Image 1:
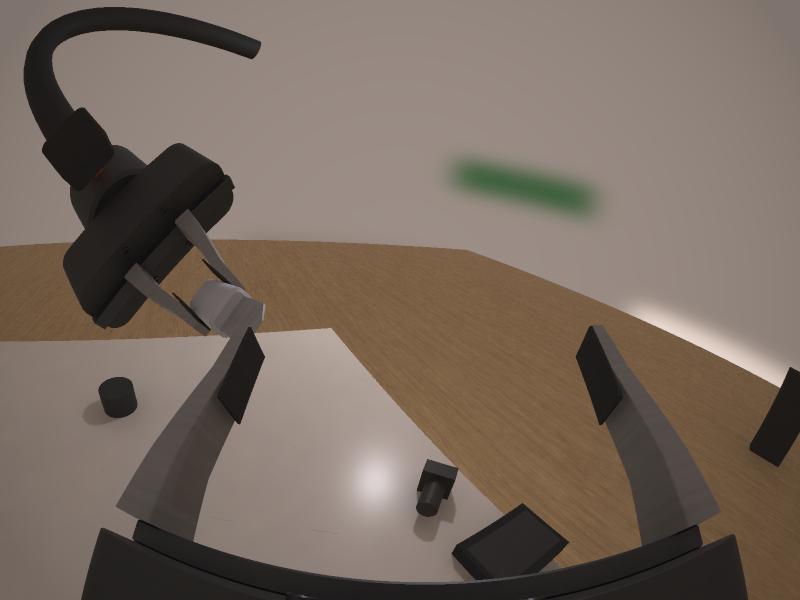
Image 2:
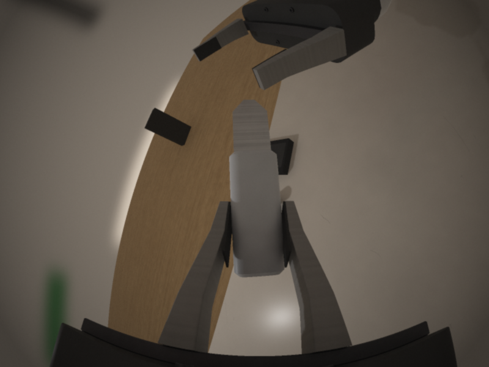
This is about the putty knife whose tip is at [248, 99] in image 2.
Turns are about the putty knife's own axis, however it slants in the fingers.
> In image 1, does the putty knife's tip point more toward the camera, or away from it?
toward

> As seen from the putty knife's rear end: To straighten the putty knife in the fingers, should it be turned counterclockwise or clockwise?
counterclockwise
